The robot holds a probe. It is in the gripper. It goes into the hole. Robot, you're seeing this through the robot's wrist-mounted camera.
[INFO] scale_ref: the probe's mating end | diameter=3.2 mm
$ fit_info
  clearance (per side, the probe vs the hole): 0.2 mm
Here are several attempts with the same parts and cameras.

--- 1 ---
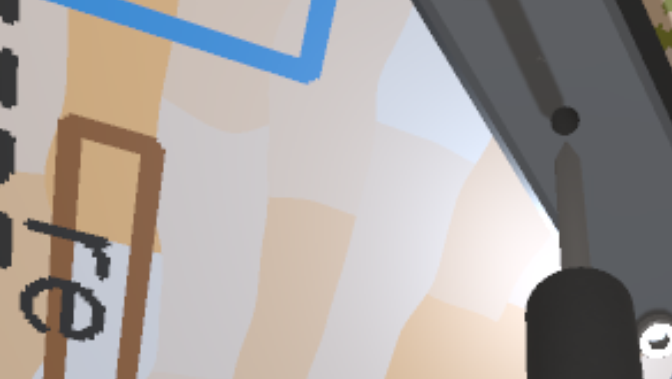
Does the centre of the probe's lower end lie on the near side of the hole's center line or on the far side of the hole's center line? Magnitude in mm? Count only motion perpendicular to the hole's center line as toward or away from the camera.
1.8 mm to the far side

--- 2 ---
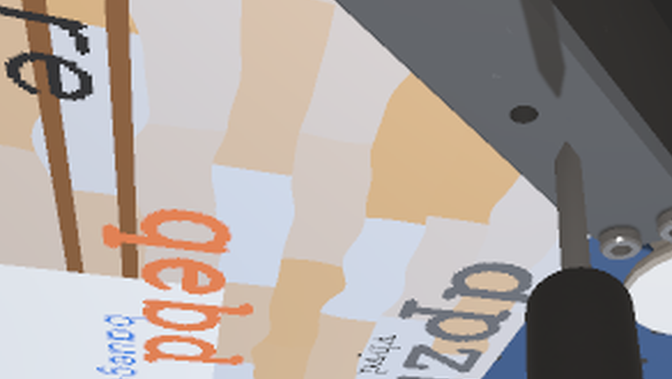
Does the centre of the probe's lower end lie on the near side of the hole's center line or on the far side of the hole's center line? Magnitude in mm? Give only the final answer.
0.1 mm to the near side

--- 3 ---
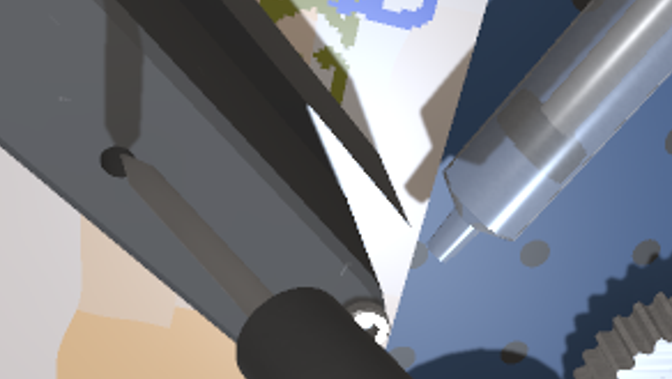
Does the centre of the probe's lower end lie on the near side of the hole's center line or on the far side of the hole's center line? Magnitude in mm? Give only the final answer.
0.9 mm to the near side

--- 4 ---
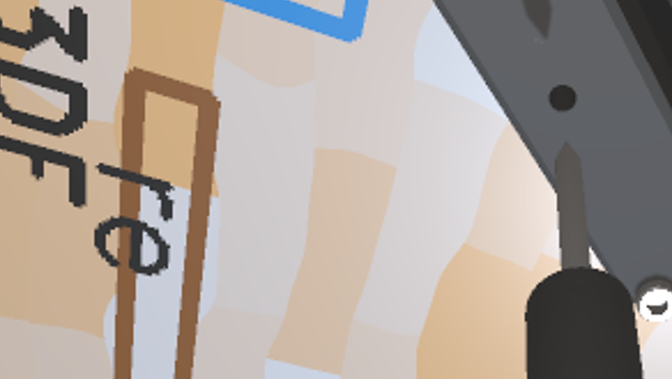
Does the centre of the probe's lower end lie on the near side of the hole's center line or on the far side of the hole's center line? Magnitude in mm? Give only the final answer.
0.0 mm

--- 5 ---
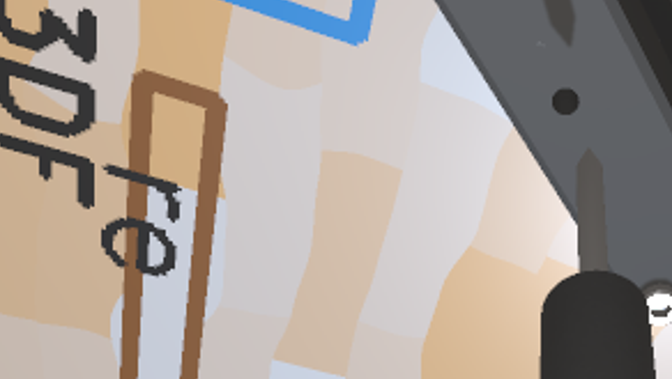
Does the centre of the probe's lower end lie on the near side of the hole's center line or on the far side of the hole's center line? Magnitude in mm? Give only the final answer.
0.7 mm to the far side

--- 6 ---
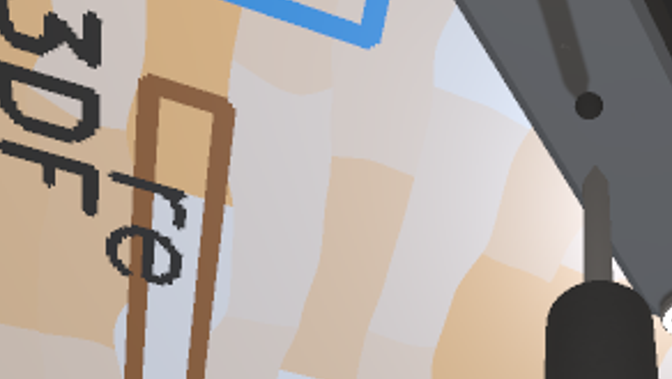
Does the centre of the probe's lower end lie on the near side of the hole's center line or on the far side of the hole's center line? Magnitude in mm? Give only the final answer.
4.6 mm to the far side

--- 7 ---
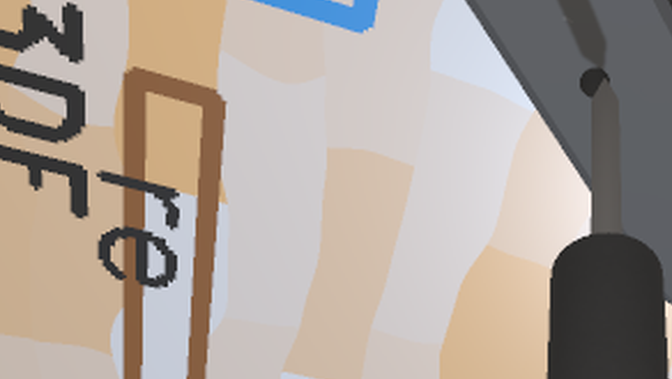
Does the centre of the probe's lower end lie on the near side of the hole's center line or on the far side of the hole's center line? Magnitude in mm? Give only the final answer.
0.7 mm to the near side

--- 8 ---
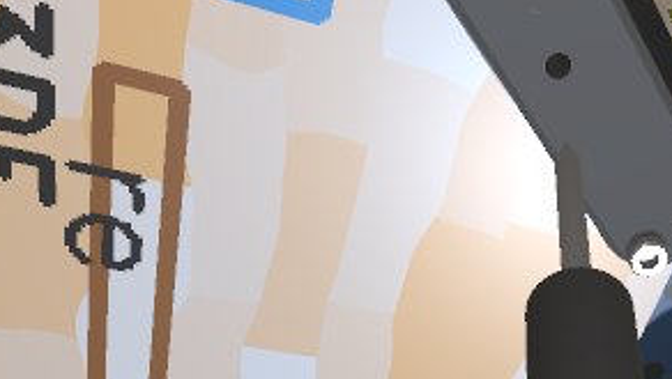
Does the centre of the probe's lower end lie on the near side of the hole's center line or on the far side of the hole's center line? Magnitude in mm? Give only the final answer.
1.6 mm to the near side
